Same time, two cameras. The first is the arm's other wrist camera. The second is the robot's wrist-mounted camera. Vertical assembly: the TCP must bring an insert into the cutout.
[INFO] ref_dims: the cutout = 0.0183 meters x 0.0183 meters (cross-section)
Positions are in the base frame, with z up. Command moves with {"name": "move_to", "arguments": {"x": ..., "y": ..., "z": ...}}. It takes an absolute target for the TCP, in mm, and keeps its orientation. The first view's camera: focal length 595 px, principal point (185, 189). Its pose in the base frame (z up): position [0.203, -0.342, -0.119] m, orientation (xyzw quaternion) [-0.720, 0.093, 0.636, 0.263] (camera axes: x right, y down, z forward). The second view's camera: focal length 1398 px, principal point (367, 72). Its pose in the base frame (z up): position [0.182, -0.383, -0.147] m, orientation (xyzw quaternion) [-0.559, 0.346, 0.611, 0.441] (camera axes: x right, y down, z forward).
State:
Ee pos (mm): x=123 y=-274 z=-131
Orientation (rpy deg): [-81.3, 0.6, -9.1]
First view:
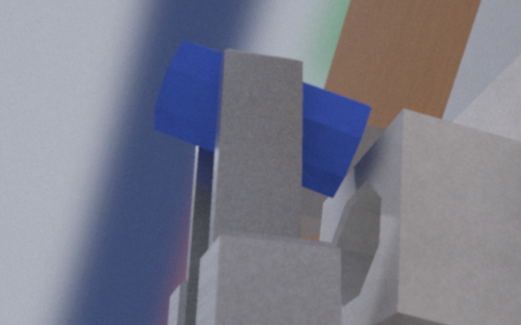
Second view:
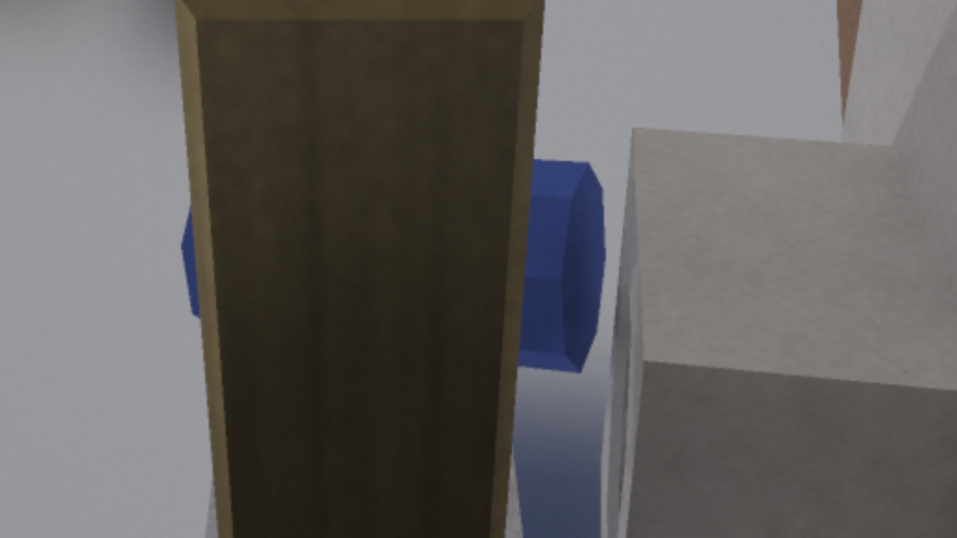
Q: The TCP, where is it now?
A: x=123 y=-274 z=-131
